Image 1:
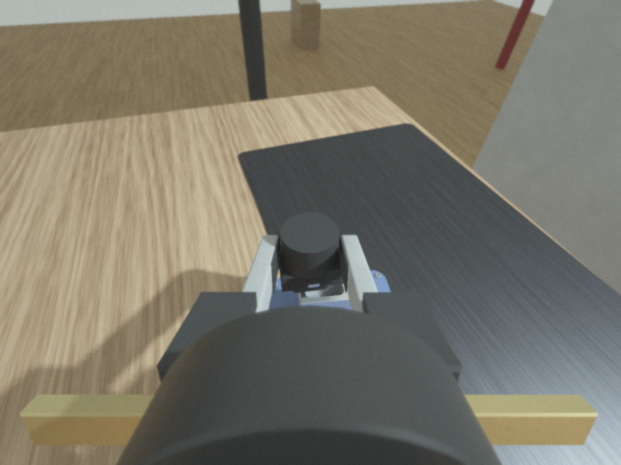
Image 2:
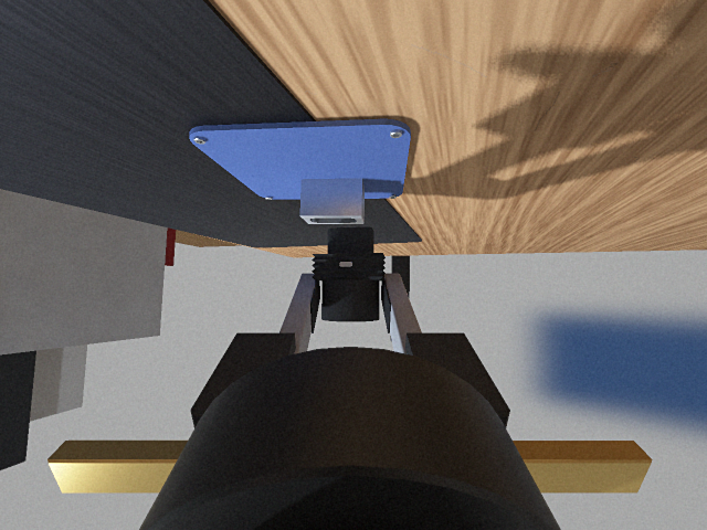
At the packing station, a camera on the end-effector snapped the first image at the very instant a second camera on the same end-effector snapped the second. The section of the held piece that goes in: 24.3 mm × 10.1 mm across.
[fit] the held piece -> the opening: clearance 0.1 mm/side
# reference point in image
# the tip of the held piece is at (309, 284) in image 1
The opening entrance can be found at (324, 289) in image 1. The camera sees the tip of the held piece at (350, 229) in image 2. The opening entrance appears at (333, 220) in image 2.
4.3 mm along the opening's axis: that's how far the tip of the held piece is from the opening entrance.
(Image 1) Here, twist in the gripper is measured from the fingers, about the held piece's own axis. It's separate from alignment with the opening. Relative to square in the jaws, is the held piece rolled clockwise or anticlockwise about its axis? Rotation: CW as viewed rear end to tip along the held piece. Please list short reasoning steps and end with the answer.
Across its tip, its midline runs from (291, 287) to (328, 282)
Square in the fingers, that would run from (291, 284) to (328, 284)
So it's rolled about 9° anticlockwise
=> Anticlockwise
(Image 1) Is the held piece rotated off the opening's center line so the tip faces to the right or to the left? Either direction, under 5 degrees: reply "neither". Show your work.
Tip at (309, 284)
30 mm back along its center line: (309, 253)
If it were straight, that would be at (311, 254)
The difference has a component of 1.2 px to the left
At about 1.81 px/mm, that's 1.2 / 1.81 = 0.7 mm
Its rear end leans asin(0.7 / 30) = 1° that way, so its tip points to the right
=> neither
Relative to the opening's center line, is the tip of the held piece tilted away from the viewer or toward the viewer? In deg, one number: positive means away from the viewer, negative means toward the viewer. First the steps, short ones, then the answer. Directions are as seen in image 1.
If it were straight, the held piece would be seen about 34° from end-on
It's seen about 35° from end-on
Its rear end leans 35 - 34 = 1° away from the viewer, so its tip points toward the viewer
=> -1
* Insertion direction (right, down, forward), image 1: [-0.02, 0.69, 0.73]
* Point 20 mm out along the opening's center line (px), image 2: (332, 258)
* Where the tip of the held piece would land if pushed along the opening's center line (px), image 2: (350, 221)
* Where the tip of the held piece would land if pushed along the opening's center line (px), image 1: (309, 288)
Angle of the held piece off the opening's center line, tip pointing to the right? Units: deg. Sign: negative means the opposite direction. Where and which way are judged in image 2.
-1
